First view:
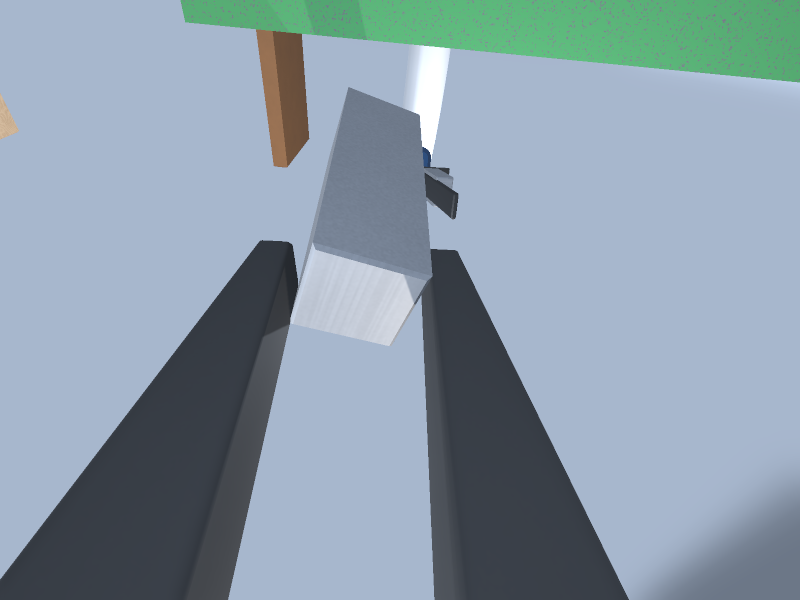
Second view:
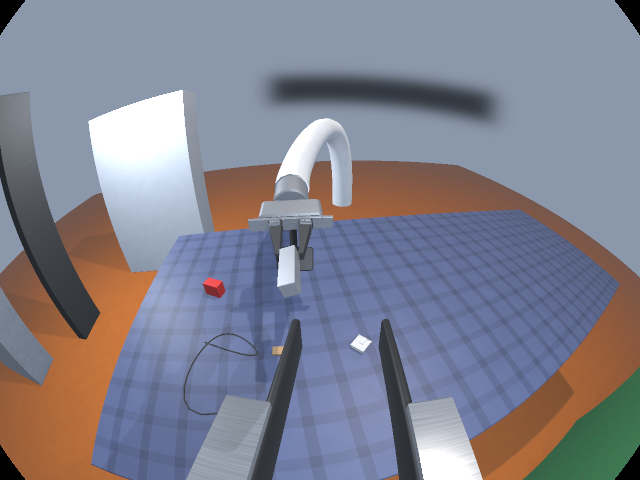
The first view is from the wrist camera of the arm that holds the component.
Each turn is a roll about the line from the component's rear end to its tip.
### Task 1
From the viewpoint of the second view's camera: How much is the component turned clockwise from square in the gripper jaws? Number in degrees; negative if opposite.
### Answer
-17.0
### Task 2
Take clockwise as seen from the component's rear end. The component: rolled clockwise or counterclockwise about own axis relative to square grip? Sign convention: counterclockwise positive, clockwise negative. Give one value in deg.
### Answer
-17.0
